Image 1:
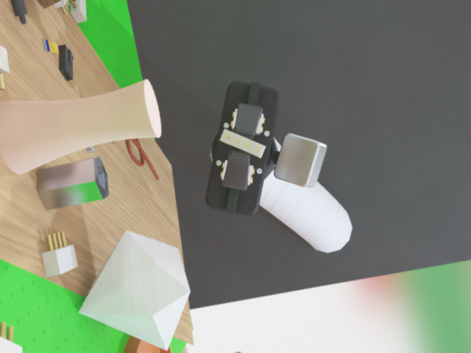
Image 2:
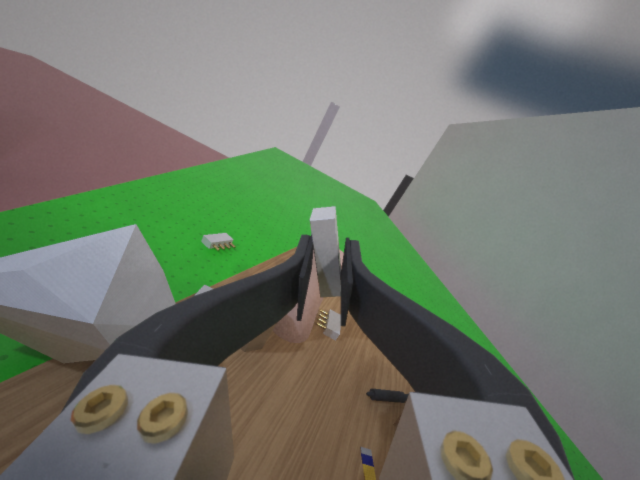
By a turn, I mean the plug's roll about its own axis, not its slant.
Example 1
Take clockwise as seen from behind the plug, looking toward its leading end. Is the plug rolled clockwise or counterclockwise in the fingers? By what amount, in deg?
counterclockwise, 11.8 degrees
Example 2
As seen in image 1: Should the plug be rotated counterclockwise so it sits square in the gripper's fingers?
yes
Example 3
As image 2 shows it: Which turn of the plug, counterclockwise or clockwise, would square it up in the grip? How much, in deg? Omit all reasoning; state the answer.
clockwise, 11.8 degrees
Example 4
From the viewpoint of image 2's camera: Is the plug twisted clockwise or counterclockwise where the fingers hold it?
counterclockwise
